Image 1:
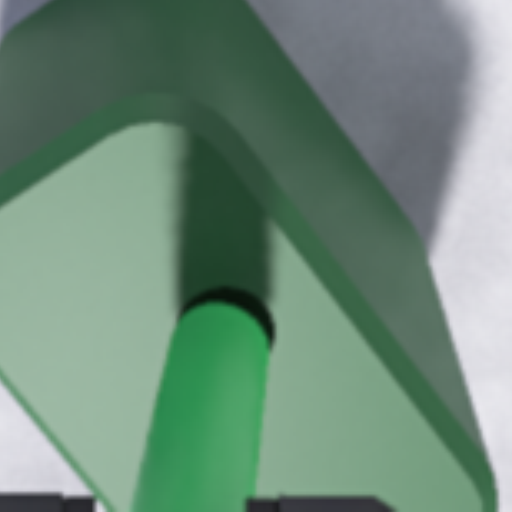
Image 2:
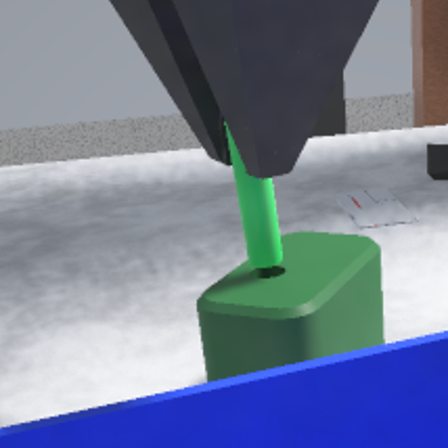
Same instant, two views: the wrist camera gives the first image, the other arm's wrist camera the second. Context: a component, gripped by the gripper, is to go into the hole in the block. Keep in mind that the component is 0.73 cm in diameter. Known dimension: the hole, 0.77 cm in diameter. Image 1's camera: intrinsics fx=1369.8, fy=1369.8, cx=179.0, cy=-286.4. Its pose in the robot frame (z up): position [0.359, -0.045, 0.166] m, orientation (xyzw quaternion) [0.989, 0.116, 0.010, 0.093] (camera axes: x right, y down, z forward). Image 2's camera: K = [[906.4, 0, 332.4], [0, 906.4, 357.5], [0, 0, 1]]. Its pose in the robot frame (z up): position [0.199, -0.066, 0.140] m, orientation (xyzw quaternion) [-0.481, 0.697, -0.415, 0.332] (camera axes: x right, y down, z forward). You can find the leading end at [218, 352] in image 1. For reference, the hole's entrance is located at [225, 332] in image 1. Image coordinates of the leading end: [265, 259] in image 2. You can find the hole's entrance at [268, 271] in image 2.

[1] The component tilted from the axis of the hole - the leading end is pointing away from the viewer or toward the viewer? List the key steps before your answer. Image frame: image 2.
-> Leading end at [265, 259]
10 mm back along its center line: [259, 216]
If it were straight, that would be at [260, 213]
The difference has a component of 2.1 px toward the viewer
At about 1.4 px/mm, that's 2.1 / 1.4 = 1.5 mm
Its tail end leans asin(1.5 / 10) = 9° that way, so its leading end points away from the viewer
Answer: away
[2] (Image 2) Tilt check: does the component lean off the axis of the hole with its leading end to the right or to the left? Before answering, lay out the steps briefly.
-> Leading end at [265, 259]
10 mm back along its center line: [259, 216]
If it were straight, that would be at [260, 213]
The difference has a component of 2.2 px to the left
At about 4.87 px/mm, that's 2.2 / 4.87 = 0.5 mm
Its tail end leans asin(0.5 / 10) = 3° that way, so its leading end points to the right
Answer: right
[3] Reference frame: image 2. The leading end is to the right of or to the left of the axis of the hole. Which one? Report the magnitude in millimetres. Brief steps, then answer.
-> Leading end at [265, 259], hole at [268, 271]
Gap along the axis ≈ 3.2 mm
Pushed straight in, it lands at [267, 273]
Its miss has a component of 1.2 px to the left
Scale that way ≈ 4.7 px/mm
Offset = 1.2 / 4.7 = 0.3 mm
Answer: 0.3 mm left
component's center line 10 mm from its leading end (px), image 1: [204, 435]
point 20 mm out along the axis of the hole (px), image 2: [258, 179]
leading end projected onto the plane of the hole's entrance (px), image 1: [217, 325]
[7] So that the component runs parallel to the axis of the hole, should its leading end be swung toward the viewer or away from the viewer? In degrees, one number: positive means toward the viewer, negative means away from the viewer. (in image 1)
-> 7
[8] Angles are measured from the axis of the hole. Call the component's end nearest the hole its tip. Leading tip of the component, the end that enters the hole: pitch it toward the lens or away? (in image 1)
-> Toward the lens
